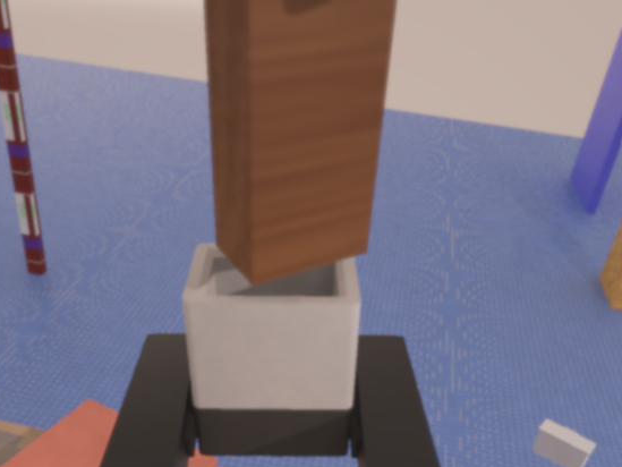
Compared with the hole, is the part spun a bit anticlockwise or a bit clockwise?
anticlockwise
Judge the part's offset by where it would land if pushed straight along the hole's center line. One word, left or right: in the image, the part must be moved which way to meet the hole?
left
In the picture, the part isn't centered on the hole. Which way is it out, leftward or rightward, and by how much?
Rightward, 2 mm
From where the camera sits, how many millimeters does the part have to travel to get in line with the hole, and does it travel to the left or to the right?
2 mm, to the left
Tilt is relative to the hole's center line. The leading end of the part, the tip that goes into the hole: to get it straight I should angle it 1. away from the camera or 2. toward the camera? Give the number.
2
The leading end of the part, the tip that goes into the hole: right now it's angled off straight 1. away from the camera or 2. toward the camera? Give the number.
1
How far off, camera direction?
1 mm too close to the camera.
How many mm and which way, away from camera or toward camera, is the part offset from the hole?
1 mm toward the camera.
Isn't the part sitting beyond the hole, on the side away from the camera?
No
